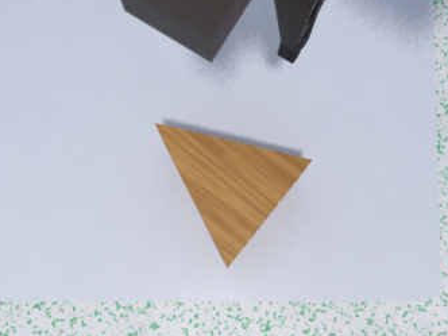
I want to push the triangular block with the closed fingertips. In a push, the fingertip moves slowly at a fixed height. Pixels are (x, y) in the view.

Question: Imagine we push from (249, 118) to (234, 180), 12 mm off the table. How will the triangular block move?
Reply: It slides along with almost no turn.
